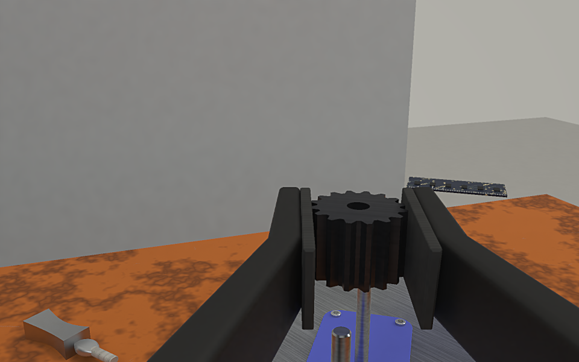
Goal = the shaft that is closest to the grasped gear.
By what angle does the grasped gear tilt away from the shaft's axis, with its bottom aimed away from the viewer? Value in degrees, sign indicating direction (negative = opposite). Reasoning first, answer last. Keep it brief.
If it were straight, the grasped gear would be seen about 64° from end-on
It's seen about 64° from end-on
Its top leans 64 - 64 = 0°
=> 0

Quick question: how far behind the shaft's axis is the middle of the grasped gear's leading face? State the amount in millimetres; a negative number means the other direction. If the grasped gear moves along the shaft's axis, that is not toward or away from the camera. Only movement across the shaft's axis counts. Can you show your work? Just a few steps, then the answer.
Bottom at [355, 269], shaft at [341, 331]
Gap along the axis ≈ 17.6 mm
Pushed straight on, it lands at [353, 332]
Its miss has a component of 0.3 px toward the viewer
Scale that way ≈ 2.16 px/mm
Offset = 0.3 / 2.16 = 0.1 mm
=> -0.1

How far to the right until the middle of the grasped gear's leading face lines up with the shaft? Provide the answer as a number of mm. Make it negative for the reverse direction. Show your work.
Bottom at [355, 269], shaft at [341, 331]
Gap along the axis ≈ 17.6 mm
Pushed straight on, it lands at [353, 332]
Its miss has a component of 11.9 px to the right
Scale that way ≈ 3.95 px/mm
Offset = 11.9 / 3.95 = 3.0 mm
=> -3.0

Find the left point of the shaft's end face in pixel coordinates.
[333, 330]

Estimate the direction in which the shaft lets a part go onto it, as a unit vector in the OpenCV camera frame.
[0.00, 0.96, 0.29]

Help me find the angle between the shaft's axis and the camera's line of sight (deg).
58

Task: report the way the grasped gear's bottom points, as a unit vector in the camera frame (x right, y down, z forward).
[0.00, 0.96, 0.29]

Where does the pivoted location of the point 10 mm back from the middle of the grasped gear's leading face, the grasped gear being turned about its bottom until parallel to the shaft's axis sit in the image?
[357, 231]
